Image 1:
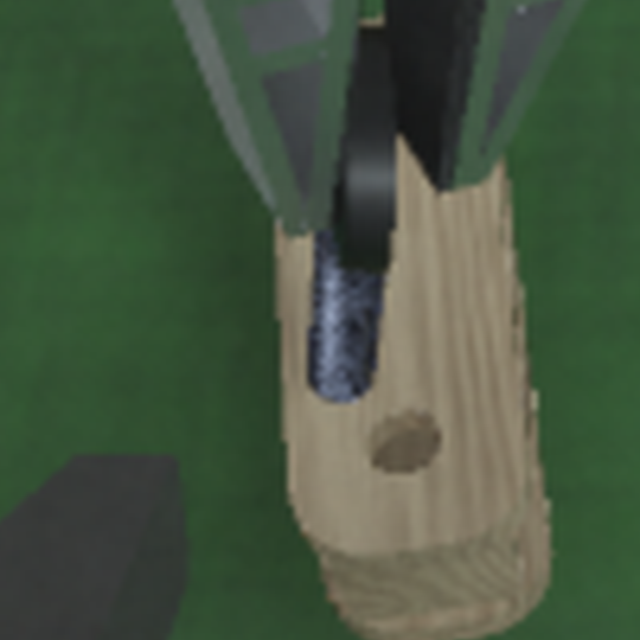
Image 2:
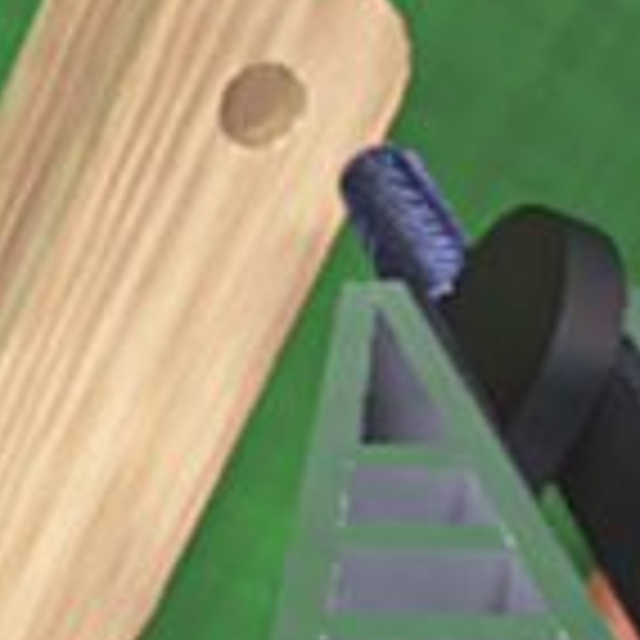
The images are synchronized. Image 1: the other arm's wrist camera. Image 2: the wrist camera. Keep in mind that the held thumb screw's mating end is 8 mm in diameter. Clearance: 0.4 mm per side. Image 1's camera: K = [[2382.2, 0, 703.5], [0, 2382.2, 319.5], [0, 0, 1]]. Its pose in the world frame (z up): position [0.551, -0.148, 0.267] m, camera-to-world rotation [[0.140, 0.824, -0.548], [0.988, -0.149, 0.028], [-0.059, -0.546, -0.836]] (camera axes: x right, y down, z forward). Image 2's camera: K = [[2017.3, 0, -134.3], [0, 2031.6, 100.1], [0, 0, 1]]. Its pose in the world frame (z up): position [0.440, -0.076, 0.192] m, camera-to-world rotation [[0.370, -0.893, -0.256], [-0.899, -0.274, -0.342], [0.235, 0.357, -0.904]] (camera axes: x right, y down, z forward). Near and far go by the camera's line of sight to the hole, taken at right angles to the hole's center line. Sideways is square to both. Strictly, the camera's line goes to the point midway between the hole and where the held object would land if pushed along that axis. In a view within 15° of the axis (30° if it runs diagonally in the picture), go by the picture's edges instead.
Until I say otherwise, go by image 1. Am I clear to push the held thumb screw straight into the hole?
Not yet. Swing the held thumb screw's tail end 15 degrees left and 2 degrees toward the camera, pivoting on its tip. Shift the held thumb screw 4 mm right. Then push it straight in.
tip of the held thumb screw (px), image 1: (340, 377)
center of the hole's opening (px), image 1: (403, 441)
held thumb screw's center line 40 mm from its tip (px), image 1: (362, 129)
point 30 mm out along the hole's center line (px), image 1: (357, 301)
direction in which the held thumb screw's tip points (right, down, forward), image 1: [-0.17, 0.64, 0.75]
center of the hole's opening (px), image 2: (262, 107)
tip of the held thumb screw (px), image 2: (381, 181)
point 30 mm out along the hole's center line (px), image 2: (410, 237)
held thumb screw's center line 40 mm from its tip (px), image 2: (501, 404)
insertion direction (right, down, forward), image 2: [-0.24, -0.36, 0.90]
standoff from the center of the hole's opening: 16 mm
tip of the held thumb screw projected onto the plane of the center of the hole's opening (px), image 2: (302, 114)
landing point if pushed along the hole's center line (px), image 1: (366, 451)
